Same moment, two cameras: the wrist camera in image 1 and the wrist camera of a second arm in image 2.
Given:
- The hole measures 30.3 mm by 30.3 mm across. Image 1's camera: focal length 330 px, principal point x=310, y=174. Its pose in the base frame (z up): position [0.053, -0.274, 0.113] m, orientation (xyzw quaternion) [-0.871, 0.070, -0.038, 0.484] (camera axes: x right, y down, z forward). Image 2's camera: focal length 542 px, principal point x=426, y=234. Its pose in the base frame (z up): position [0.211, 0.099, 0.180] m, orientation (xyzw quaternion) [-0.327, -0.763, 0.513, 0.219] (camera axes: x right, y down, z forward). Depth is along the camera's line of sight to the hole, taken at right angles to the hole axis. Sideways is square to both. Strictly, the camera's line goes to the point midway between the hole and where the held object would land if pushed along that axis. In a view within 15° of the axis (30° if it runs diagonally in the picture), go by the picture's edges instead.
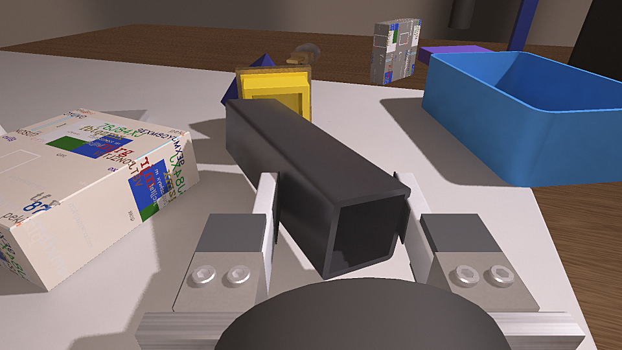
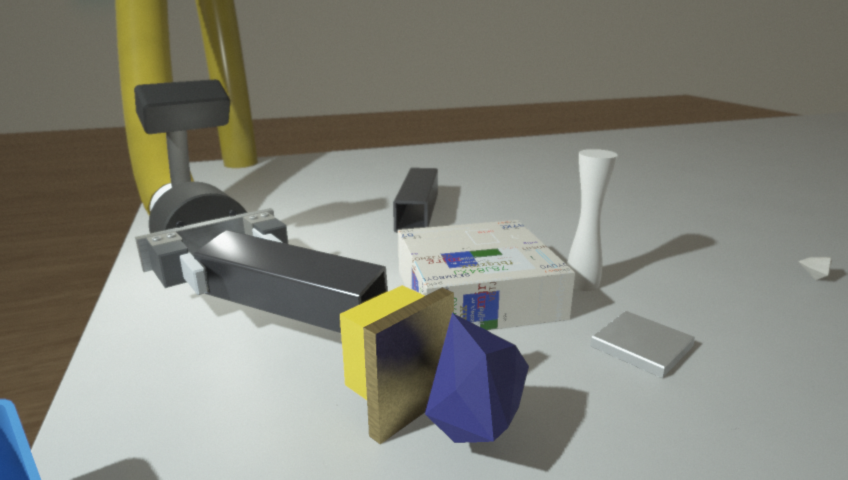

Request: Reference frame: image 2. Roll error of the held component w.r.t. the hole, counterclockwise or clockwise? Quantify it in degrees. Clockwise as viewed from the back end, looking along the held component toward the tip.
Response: Clockwise, 8.1°

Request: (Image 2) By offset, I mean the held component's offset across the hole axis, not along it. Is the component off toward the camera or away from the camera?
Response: away from the camera

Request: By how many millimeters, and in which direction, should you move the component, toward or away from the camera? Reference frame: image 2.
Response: 9 mm toward the camera

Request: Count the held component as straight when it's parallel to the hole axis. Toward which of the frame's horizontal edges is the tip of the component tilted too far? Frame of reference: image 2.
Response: Toward the top edge

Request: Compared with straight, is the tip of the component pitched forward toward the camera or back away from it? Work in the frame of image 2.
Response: The tip is pitched back away from the camera.

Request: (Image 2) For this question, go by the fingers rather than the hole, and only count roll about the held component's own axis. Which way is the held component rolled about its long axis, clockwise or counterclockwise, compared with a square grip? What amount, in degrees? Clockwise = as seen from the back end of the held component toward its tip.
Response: Clockwise, 7.4°
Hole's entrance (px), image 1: x=278, y=117
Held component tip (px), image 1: x=251, y=124
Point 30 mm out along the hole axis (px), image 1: x=282, y=138
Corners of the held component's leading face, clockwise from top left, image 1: x=225, y=99, x=277, y=98, x=274, y=146, x=225, y=151
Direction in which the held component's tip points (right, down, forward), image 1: [-0.48, -0.44, 0.76]
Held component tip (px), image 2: x=374, y=302
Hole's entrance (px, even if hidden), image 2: x=373, y=333
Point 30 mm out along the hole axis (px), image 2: x=336, y=312
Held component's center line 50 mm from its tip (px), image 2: x=297, y=282
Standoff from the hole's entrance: 18 mm
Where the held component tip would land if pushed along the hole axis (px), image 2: x=397, y=314
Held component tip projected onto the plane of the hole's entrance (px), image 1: x=251, y=113

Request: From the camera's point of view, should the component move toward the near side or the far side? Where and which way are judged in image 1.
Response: Toward the far side.
